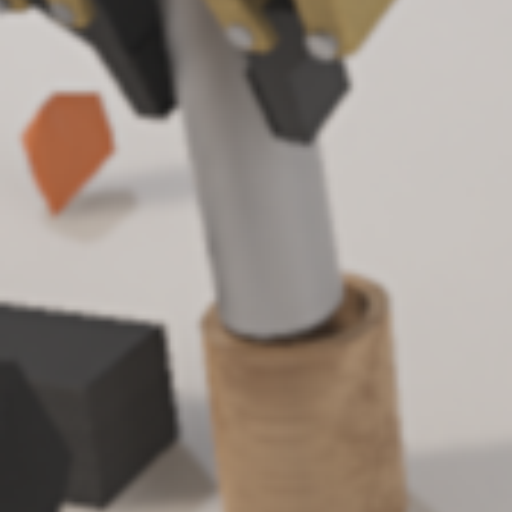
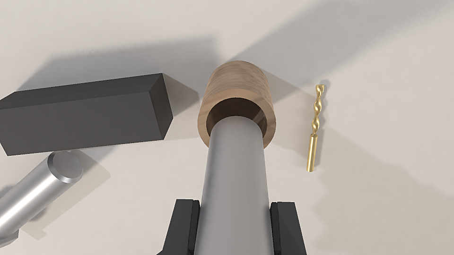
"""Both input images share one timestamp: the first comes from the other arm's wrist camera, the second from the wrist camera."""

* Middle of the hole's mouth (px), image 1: [296, 311]
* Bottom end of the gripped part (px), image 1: [282, 309]
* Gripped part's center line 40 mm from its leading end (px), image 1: [248, 110]
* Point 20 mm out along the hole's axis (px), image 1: [285, 210]
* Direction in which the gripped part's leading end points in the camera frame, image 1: [0.09, 0.93, 0.36]
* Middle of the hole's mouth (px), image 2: [236, 125]
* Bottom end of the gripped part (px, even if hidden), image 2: [236, 135]
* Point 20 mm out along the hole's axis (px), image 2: [235, 149]
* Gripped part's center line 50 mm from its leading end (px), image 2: [234, 227]
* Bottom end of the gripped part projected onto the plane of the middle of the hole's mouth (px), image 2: [236, 133]
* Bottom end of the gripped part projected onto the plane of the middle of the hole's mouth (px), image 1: [283, 320]

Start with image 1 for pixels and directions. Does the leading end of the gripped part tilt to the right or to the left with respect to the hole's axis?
Right

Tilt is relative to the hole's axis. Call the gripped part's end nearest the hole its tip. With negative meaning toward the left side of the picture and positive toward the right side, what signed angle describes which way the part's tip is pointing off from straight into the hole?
+3°

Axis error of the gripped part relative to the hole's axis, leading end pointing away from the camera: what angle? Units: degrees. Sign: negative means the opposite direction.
5

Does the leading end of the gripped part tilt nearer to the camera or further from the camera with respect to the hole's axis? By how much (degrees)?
Further, 5°

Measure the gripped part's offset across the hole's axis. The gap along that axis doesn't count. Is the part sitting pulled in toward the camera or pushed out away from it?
Pulled in toward the camera, 3 mm.

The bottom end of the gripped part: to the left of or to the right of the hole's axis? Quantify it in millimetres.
Left, 2 mm

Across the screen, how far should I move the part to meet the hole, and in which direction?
2 mm to the right
